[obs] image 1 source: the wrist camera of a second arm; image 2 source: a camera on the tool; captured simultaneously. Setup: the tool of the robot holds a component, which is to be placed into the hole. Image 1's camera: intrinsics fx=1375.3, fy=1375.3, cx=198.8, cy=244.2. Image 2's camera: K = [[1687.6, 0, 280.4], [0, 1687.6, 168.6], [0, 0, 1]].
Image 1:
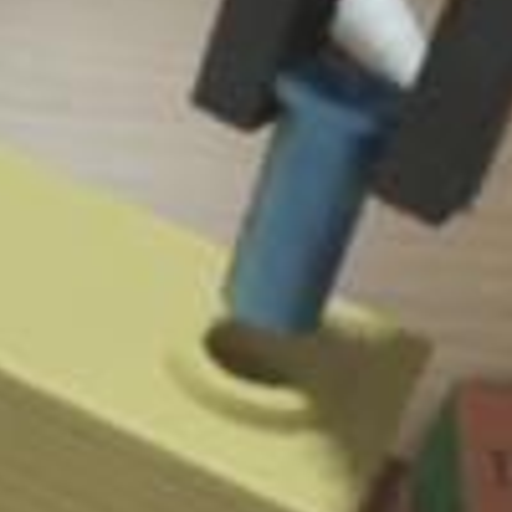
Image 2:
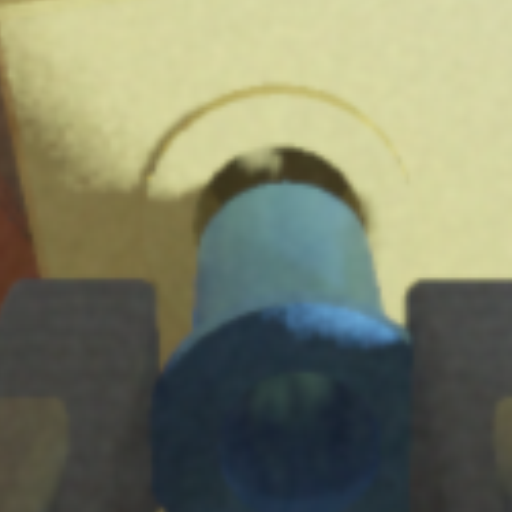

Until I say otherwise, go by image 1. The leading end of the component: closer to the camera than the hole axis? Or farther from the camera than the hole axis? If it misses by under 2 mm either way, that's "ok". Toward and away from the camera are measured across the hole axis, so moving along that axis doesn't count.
ok
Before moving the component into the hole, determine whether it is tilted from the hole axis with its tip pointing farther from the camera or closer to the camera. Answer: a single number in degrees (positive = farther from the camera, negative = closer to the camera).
-1
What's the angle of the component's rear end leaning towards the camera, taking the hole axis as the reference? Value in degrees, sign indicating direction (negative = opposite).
-1
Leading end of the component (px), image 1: (270, 306)
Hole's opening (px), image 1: (253, 355)
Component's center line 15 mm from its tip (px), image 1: (310, 193)
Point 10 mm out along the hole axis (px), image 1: (280, 285)
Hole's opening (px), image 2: (278, 227)
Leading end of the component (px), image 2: (284, 267)
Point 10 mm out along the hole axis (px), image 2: (278, 273)
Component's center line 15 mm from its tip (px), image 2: (291, 351)
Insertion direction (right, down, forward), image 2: [0.00, -0.27, 0.96]
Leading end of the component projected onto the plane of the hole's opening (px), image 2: (284, 238)
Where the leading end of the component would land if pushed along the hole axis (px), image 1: (253, 351)
